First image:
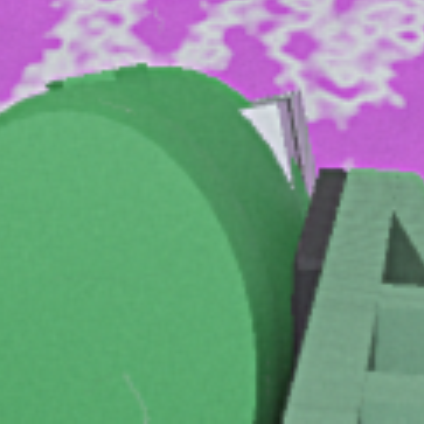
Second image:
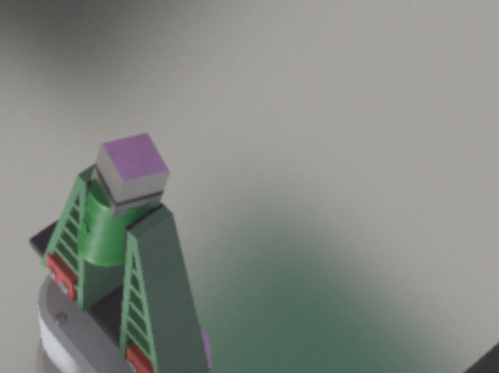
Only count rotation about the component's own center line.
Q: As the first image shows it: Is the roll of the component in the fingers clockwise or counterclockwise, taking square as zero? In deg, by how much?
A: 14 deg counterclockwise
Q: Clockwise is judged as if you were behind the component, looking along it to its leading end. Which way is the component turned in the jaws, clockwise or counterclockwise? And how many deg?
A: 14 deg counterclockwise
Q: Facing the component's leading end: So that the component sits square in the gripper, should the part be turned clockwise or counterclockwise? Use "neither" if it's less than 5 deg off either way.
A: Counterclockwise
